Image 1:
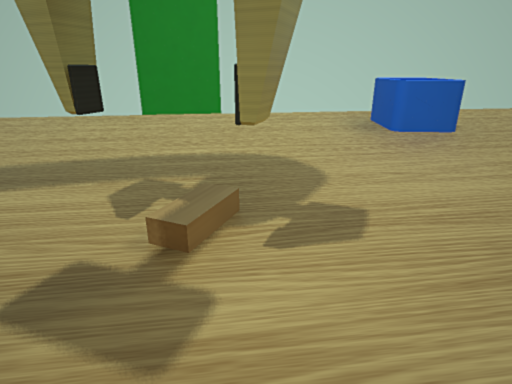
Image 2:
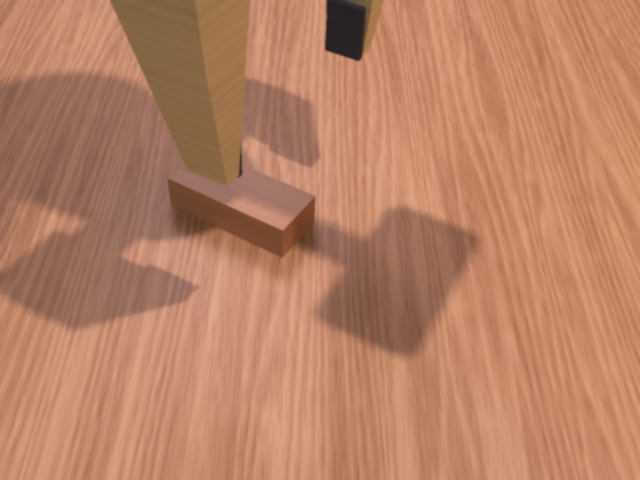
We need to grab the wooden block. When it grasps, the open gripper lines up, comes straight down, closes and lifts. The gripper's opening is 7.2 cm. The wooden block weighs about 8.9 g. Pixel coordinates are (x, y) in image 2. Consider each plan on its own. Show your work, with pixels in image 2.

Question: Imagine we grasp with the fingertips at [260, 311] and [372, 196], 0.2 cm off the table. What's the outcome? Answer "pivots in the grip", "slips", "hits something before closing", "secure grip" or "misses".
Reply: Way in: clear.
Between the pads: nothing. They close 0.3 cm to the side of it.
Answer: misses

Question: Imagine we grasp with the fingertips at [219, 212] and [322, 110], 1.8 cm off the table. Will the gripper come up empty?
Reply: Way in: clear.
Between the pads: nothing. They close 0.4 cm short of it.
Answer: Yes

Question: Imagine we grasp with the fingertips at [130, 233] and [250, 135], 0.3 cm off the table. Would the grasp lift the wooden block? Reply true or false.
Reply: Way in: clear.
The fingers overlap it by 1.0 cm from their tips.
Width at the pads: 2.1 cm
Once gripped, the pads press on it head-on.
Weight: about 8.9 g
Center of mass: [241, 200], 2.3 cm horizontally from the middle of where it's gripped
The pads can hold that.
Answer: true

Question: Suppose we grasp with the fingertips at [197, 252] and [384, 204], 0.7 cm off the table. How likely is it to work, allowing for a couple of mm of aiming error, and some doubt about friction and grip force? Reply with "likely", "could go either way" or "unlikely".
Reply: Way in: clear.
The fingers overlap it by 0.7 cm from their tips.
They meet a corner or a slope.
That's too steep for friction to hold.
Answer: unlikely

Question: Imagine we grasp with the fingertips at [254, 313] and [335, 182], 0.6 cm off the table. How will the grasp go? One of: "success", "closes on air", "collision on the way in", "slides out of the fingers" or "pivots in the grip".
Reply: Way in: clear.
The fingers overlap it by 0.7 cm from their tips.
They meet a corner or a slope.
That's too steep for friction to hold.
Answer: slides out of the fingers
